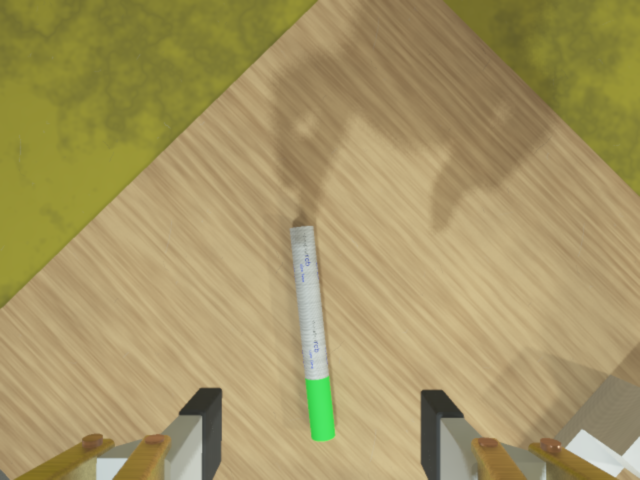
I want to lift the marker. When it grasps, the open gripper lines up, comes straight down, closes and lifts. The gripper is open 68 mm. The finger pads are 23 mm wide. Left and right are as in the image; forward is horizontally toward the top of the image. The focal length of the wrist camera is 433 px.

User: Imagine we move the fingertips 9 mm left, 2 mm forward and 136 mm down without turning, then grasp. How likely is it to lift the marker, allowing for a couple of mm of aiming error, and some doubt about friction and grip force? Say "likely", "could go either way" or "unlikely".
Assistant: could go either way
